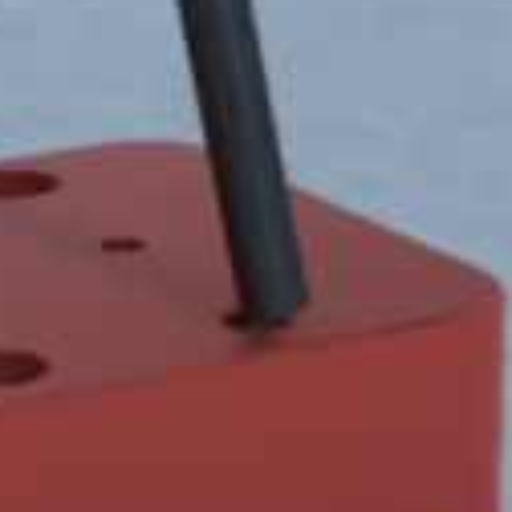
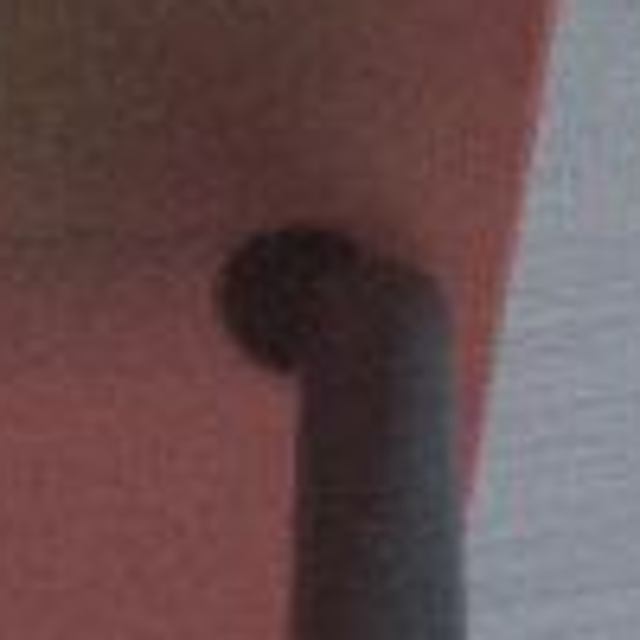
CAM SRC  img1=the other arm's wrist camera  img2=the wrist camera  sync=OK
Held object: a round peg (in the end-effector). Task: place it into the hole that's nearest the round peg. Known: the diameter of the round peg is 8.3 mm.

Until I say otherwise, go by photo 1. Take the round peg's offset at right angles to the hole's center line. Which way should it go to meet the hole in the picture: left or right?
Left
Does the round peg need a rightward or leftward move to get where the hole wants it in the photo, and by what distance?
Leftward, 2.2 mm
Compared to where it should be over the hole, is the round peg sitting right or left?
right
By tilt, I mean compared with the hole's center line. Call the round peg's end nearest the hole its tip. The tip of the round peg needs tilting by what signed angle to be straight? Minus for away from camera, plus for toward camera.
+1.6°
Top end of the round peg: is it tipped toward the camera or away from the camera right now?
toward
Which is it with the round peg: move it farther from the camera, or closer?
Move it farther from the camera, 3.3 mm.
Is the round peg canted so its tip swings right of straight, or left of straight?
Right
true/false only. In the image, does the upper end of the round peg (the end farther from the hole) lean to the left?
true
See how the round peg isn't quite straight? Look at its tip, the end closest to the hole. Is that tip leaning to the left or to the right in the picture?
Right
